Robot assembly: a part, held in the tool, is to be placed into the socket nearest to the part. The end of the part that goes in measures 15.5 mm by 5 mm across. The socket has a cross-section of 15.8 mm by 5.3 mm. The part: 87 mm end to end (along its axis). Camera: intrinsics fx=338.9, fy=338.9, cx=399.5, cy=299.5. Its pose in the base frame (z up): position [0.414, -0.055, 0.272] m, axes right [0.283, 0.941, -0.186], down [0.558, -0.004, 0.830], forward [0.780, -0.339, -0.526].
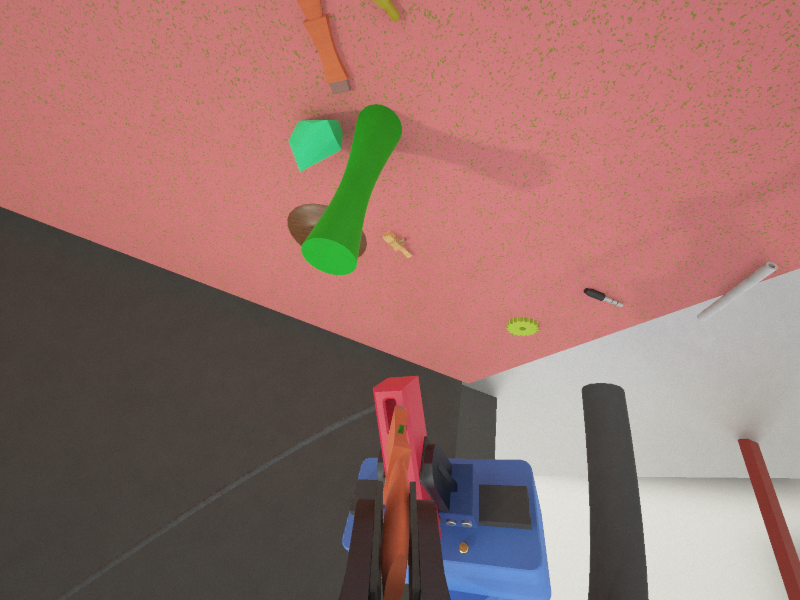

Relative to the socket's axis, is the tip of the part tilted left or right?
Left
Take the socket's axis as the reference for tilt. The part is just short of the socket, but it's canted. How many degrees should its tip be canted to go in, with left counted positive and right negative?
-20.1°
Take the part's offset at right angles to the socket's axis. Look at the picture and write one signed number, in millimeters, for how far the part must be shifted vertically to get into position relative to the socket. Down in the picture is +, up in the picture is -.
-0.7 mm
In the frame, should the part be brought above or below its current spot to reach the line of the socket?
Above
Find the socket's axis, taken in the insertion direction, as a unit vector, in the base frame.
[0.81, 0.00, -0.58]
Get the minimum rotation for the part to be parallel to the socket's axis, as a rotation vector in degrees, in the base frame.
[12, 3, 16]
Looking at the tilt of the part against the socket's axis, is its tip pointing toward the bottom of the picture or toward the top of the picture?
Down
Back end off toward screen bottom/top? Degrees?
Toward screen top, 3.0°
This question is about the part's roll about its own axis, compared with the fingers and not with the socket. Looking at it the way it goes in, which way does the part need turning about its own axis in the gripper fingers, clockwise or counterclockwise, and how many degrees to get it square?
11.7° counterclockwise
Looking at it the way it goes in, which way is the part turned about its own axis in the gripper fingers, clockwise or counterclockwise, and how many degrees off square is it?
11.7° clockwise
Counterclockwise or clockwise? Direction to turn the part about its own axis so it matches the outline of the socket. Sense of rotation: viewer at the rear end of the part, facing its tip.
Counterclockwise
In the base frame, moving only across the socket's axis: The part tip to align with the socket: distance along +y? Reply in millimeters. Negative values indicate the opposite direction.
-4.0
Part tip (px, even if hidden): (396, 422)
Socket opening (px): (391, 416)
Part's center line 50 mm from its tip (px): (396, 480)
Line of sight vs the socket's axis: 29.3 degrees
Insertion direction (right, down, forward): [0.34, -0.03, 0.94]
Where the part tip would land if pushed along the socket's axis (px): (399, 419)
